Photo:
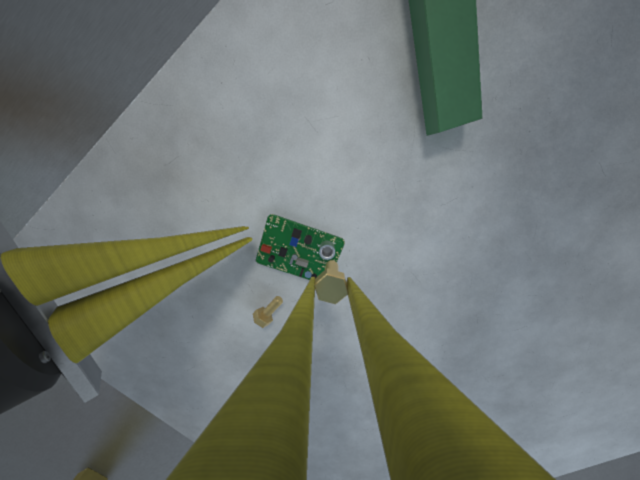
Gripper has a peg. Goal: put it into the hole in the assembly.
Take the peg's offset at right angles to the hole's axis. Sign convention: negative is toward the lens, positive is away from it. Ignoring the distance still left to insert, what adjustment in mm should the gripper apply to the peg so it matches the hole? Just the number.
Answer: 2.9
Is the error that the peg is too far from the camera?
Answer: No
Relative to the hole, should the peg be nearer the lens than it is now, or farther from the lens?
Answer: Farther
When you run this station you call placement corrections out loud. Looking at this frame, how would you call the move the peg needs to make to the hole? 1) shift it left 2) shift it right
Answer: 1
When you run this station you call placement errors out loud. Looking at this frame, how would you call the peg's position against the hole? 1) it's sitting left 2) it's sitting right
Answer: 2
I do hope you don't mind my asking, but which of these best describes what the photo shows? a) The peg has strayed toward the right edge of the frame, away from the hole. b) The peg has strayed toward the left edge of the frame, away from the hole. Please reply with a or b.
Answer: a
